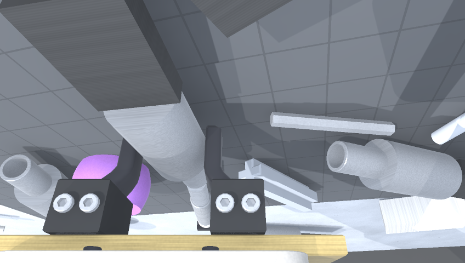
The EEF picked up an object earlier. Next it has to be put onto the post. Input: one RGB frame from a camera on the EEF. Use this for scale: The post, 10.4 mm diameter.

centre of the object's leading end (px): [196, 174]
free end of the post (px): [196, 182]
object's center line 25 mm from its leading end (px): [180, 152]
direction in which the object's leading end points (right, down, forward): [0.17, 0.50, 0.85]
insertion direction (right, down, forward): [0.00, 0.51, 0.86]
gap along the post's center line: 11.6 mm
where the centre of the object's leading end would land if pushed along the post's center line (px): [198, 183]
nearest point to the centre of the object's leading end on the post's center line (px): [193, 173]

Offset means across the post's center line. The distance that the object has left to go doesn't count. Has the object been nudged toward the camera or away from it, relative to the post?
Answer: Toward it

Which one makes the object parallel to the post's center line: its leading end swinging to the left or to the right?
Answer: left

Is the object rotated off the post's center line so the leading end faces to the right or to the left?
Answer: right
